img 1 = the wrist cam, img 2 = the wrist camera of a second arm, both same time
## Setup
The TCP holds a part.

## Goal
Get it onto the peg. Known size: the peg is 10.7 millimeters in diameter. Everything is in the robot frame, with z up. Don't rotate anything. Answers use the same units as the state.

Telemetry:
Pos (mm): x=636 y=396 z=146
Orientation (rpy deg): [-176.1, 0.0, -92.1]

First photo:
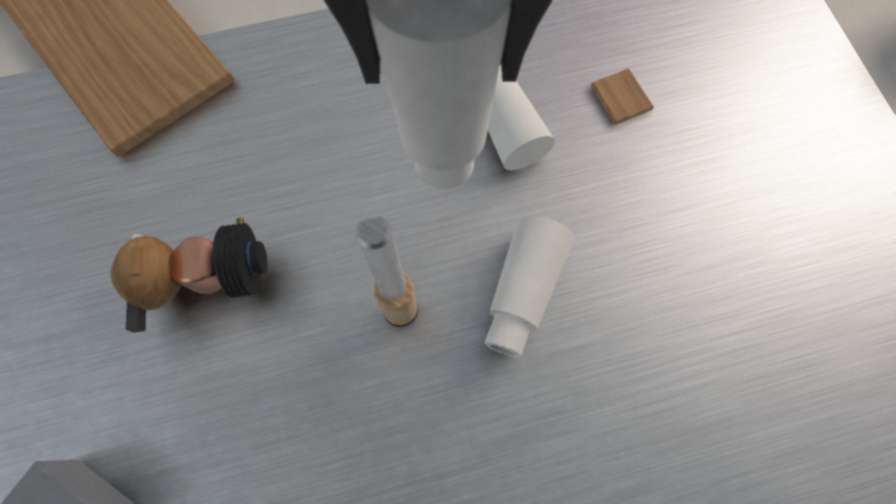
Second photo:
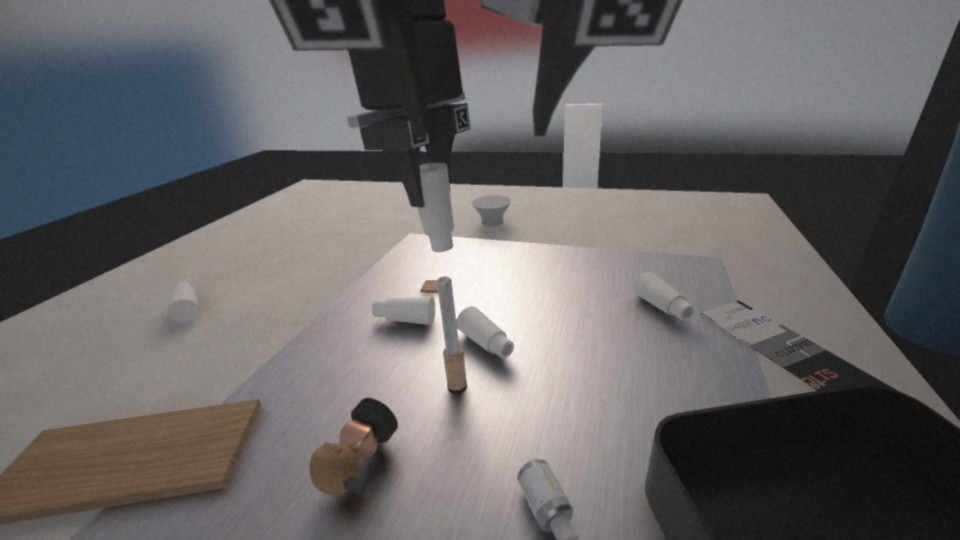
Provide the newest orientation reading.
[-176.1, 0.0, -92.1]
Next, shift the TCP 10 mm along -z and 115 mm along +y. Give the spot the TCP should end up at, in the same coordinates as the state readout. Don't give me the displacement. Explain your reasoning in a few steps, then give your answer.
Now at x=636 y=396 z=146
Move by x=0 y=115 z=-10
x: 636 + 0 = 636
y: 396 + 115 = 511
z: 146 - 10 = 136
Final answer: x=636 y=511 z=136
